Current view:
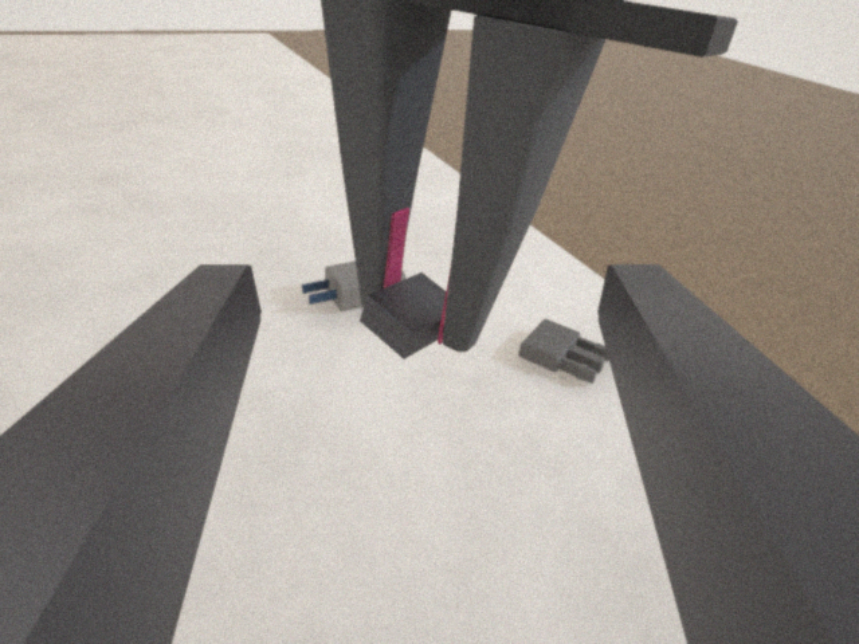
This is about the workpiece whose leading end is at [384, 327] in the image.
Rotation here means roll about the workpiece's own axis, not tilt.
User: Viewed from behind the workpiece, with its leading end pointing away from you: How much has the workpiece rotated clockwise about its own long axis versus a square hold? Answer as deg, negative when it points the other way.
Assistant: -13
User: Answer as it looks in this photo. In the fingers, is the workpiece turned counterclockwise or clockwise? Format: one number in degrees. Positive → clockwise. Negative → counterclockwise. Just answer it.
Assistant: +13
